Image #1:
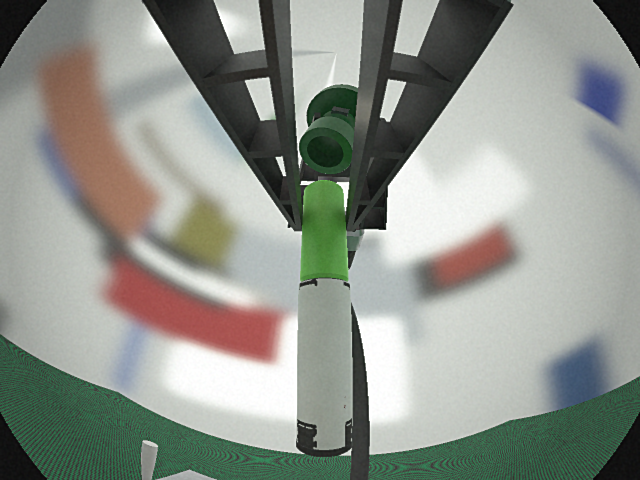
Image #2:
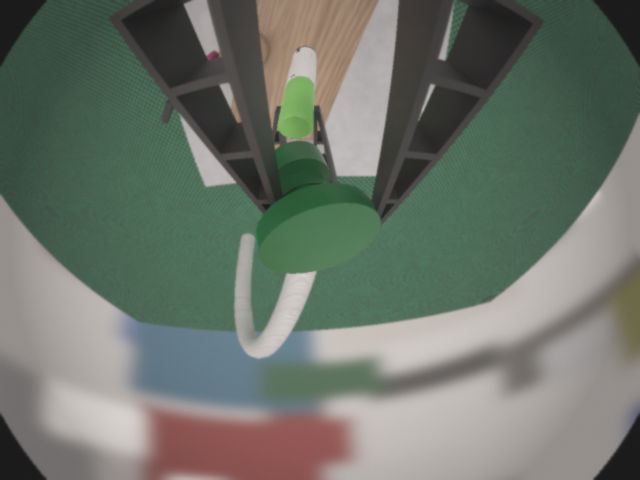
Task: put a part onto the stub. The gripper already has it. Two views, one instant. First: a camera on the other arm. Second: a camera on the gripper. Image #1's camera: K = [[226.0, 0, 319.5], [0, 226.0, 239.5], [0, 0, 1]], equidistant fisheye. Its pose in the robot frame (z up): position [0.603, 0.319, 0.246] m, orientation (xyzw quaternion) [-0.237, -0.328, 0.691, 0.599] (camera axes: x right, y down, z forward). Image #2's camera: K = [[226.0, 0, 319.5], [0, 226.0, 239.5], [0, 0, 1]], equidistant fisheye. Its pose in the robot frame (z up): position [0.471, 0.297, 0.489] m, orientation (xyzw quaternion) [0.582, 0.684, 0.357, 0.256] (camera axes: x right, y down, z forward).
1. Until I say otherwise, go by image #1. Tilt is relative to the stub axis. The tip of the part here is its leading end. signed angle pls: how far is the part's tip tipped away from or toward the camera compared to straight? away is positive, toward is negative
-8.2°
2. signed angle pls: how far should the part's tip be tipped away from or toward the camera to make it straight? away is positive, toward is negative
+8.2°
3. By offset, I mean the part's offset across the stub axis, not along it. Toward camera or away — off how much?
8.9 mm toward the camera.
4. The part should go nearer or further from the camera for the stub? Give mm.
Further, 8.9 mm.
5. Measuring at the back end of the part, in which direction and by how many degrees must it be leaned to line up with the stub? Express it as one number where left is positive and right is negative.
+16.1°
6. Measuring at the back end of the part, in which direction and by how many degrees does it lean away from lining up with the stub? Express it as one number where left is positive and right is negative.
-16.1°
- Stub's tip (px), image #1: [323, 190]
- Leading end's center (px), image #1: [324, 152]
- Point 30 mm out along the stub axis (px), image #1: [323, 156]
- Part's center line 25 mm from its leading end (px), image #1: [334, 134]
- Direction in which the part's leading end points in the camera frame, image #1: [-0.28, 0.79, -0.55]
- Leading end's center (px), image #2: [294, 164]
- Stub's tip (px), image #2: [295, 128]
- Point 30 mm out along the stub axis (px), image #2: [291, 162]
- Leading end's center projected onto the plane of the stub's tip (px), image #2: [297, 138]
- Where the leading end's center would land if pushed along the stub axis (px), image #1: [325, 180]
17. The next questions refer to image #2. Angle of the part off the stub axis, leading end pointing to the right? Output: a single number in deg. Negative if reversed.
-15.1
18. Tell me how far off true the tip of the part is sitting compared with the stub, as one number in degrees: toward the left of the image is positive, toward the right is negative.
15.1°
